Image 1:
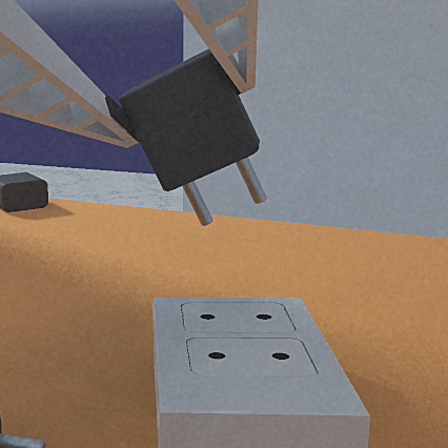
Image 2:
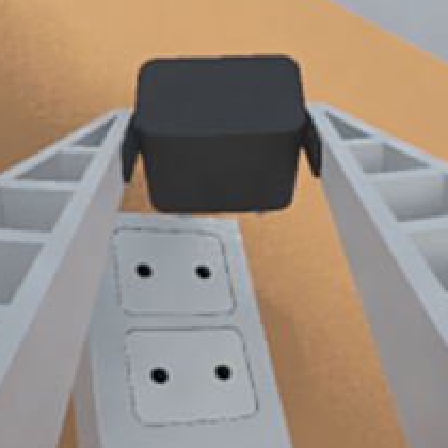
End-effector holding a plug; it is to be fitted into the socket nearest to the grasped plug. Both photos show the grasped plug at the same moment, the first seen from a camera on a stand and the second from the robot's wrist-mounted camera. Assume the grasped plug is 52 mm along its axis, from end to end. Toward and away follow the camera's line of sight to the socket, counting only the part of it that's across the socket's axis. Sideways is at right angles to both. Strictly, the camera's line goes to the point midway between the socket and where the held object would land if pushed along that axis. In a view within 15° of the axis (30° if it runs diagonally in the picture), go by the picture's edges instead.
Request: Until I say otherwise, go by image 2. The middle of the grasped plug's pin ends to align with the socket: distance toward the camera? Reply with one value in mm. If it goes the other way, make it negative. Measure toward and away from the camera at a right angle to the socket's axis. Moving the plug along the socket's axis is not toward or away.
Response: 0.4
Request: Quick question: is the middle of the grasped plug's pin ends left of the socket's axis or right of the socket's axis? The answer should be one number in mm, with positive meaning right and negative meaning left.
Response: -1.9
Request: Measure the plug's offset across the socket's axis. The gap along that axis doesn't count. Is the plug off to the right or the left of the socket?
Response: It's off to the left.
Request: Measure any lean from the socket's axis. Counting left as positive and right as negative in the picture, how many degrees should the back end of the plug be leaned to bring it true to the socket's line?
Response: -18°
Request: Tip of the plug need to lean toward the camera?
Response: Yes
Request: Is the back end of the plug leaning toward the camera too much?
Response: Yes
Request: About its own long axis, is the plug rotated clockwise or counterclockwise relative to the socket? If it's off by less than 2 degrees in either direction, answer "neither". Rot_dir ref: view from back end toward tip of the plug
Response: Clockwise
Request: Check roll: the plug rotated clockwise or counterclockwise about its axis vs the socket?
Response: Clockwise
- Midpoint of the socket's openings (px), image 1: (235, 316)
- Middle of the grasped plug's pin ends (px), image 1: (234, 212)
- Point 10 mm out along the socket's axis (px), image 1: (236, 289)
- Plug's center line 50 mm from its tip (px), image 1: (169, 77)
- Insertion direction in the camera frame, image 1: [0.05, 0.96, 0.27]
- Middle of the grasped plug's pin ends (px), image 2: (221, 211)
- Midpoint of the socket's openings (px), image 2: (174, 272)
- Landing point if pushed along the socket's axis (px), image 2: (170, 267)
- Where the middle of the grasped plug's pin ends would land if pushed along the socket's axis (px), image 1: (232, 315)
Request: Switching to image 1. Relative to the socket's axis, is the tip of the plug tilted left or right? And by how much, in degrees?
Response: Right, 25 degrees
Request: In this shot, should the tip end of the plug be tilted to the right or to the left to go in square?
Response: It should be tilted to the left.
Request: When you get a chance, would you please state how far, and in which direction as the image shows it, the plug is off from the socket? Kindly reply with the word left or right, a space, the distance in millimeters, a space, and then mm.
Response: left 1.2 mm
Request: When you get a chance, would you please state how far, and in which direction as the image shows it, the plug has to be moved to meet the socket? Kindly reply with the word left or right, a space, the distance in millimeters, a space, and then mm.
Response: right 1.2 mm
